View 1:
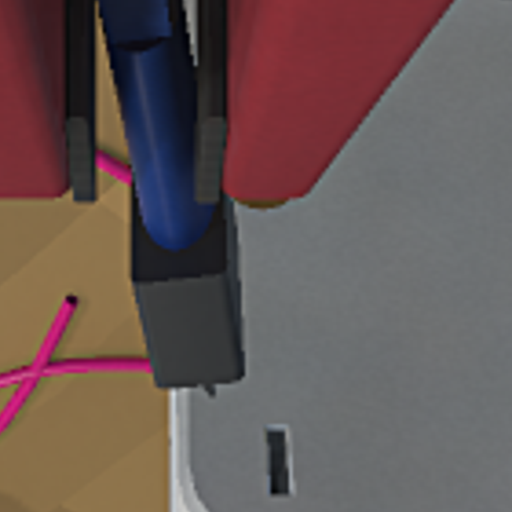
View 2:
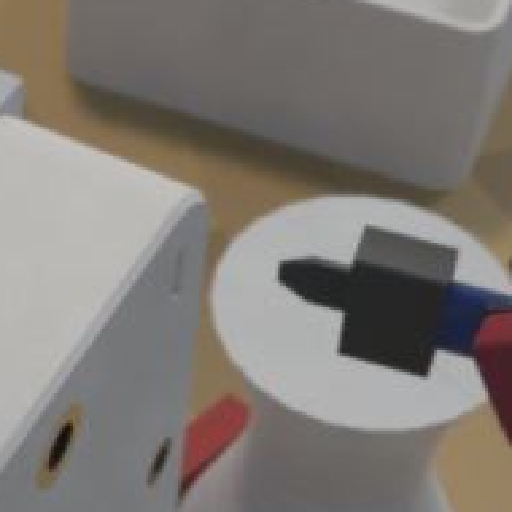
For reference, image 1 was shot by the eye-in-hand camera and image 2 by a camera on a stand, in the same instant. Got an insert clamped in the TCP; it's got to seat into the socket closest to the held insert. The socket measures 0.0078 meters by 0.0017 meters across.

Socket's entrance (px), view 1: (278, 459)
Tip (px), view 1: (211, 382)
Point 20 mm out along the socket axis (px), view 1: (295, 298)
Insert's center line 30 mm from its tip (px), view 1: (158, 96)
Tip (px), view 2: (278, 270)
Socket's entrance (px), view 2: (179, 273)
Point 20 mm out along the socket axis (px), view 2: (329, 335)
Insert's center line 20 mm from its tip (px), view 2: (438, 313)
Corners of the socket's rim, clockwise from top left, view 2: (184, 247), (180, 290), (173, 299), (178, 256)
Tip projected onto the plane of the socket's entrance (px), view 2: (202, 239)
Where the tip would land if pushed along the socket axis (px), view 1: (208, 460)
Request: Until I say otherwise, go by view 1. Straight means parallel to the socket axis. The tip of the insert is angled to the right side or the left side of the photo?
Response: It is angled to the right side.
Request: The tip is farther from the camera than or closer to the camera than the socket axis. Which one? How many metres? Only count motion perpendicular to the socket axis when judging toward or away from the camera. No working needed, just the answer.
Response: Closer, 0.0007 m
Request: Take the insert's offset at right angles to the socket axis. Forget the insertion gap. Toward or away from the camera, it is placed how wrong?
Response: Too much toward the camera
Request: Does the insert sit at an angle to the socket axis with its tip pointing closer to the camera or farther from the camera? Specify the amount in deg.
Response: Farther, 1°
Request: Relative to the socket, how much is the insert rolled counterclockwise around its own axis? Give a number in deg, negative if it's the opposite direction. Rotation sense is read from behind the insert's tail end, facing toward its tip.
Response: 0
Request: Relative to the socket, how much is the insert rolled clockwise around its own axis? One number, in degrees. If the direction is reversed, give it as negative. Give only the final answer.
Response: 0
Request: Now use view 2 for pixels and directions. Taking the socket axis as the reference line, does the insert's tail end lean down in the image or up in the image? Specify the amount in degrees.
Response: Up, 7°
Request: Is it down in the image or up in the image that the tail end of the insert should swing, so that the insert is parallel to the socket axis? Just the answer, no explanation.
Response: Down
